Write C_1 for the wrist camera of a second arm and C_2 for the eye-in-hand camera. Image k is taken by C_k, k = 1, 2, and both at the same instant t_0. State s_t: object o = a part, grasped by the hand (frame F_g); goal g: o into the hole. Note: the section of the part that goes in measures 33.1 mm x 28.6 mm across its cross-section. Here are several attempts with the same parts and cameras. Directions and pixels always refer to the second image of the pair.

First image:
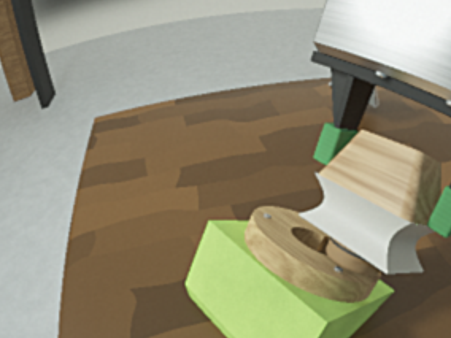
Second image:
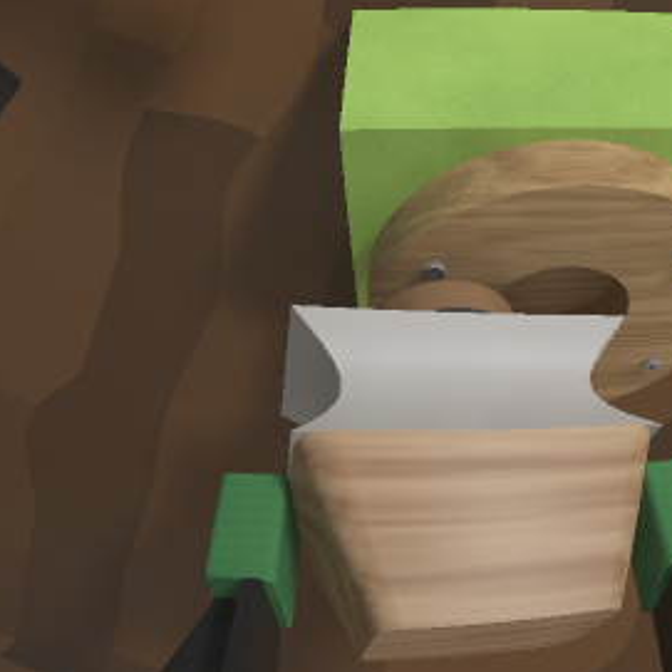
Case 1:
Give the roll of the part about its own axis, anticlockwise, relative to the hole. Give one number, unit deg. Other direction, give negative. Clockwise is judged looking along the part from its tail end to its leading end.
-11.5

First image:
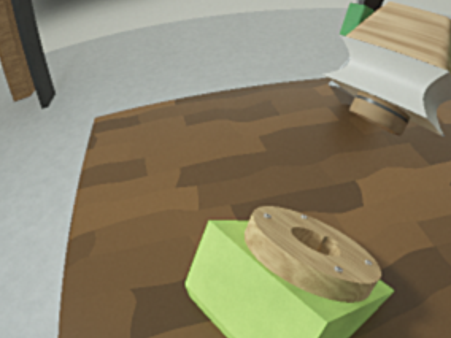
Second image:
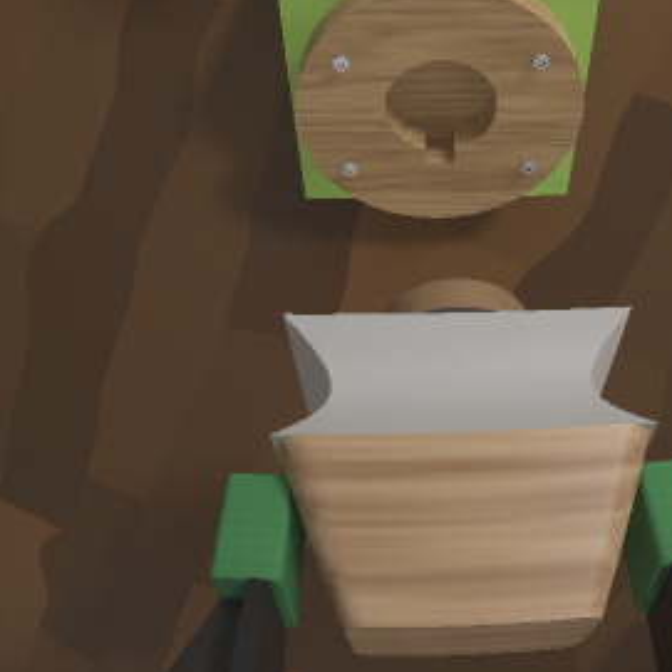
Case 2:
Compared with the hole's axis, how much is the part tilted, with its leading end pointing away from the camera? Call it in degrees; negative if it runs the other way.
0.0
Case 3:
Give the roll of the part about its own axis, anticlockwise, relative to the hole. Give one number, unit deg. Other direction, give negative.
0.0
